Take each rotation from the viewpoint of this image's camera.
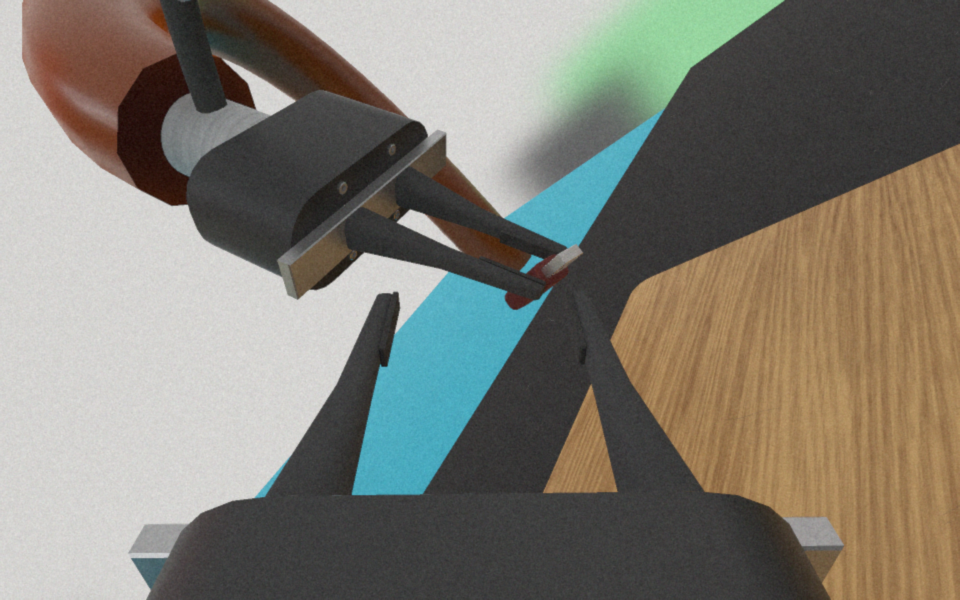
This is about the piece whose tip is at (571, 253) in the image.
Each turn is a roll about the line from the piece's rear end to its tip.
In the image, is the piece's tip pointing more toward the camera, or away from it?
Toward
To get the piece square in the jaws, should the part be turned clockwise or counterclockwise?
Counterclockwise
